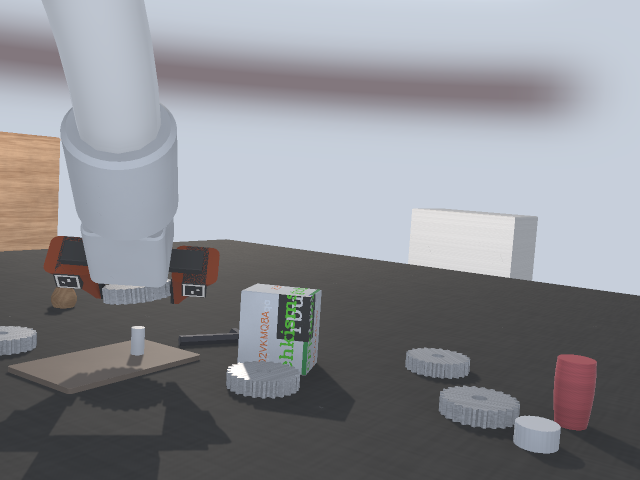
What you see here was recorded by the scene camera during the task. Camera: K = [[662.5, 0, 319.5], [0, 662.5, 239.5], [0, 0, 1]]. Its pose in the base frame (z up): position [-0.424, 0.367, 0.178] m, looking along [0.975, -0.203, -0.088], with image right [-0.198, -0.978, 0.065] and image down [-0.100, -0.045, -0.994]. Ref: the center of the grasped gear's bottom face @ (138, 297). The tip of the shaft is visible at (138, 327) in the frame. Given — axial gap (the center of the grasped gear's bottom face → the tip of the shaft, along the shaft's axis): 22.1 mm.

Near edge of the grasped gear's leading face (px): (138, 302)
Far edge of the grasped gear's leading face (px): (138, 293)
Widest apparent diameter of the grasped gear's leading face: 62 px
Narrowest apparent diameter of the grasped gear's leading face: 10 px
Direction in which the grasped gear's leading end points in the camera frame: [0.08, 0.99, 0.10]
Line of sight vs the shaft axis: 76.9 degrees
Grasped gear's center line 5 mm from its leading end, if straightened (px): (138, 291)
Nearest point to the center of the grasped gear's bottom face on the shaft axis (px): (139, 298)
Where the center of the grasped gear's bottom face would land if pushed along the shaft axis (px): (137, 327)
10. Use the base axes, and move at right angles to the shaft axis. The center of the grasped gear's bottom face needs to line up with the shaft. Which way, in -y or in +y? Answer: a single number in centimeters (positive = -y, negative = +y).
0.10
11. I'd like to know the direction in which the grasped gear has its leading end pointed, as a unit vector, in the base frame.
[-0.02, -0.14, -0.99]
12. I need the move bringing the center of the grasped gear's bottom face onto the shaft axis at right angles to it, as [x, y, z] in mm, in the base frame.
[-1.2, -1.0, 0.0]
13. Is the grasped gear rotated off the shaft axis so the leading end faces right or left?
Right
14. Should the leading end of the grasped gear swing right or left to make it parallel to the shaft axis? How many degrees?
Left, 8.1 degrees
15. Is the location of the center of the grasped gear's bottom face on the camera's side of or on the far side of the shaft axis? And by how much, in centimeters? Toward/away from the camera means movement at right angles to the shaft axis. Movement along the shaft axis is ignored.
Unclear from this view: probably between 0.80 cm to the camera's side and 0.60 cm to the far side. I'd look again from closer, or from another side.
